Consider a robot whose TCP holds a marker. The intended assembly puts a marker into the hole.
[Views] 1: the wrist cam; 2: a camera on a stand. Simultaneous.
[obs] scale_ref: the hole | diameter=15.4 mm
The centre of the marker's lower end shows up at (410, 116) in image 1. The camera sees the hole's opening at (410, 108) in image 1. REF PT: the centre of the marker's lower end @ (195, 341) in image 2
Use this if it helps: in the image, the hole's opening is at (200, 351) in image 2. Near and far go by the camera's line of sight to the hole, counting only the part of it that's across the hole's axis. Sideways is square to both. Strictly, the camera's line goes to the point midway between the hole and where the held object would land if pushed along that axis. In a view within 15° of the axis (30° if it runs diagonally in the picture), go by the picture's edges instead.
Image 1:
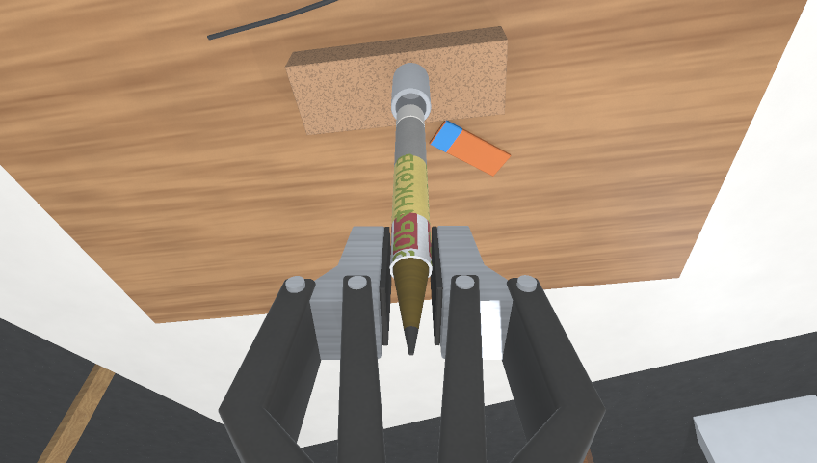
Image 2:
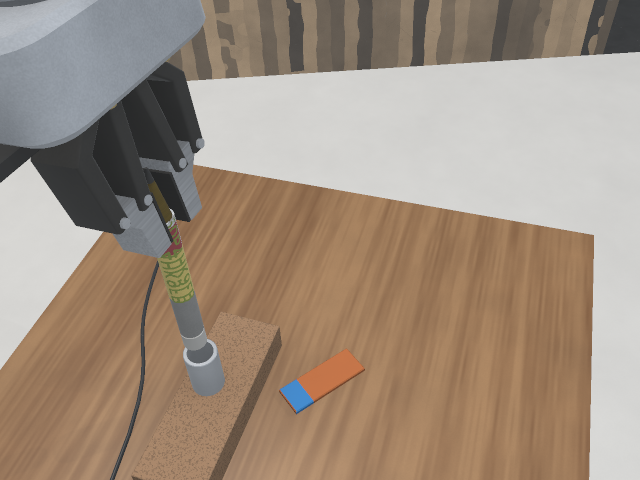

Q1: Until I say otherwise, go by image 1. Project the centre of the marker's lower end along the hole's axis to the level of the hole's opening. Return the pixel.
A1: (410, 106)
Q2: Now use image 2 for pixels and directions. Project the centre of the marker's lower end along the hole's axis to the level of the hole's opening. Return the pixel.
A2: (198, 351)
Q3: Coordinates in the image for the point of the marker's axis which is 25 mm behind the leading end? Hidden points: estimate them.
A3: (187, 314)
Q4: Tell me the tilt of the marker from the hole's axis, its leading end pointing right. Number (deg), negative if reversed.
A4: 0
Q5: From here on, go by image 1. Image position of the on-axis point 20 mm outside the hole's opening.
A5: (411, 128)
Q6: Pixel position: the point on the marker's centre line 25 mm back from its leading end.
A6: (410, 144)
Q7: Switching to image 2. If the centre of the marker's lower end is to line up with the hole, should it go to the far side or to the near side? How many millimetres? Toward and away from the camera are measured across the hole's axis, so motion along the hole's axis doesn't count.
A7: 0.3 mm to the near side
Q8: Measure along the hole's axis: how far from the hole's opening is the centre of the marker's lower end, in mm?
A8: 10.0 mm
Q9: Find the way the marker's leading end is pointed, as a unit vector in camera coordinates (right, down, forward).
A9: [0.03, 0.70, 0.72]
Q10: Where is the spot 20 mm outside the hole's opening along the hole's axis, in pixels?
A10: (194, 330)
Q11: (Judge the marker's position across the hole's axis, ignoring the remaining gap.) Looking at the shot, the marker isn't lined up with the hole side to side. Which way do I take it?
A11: Right
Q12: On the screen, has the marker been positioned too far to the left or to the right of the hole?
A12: It has been positioned too far to the left.
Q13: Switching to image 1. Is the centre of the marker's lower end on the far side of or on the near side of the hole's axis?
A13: Near side
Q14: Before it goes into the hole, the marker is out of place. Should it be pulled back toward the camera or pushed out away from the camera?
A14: Pushed out
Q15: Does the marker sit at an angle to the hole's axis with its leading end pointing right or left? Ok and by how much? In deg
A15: 0°
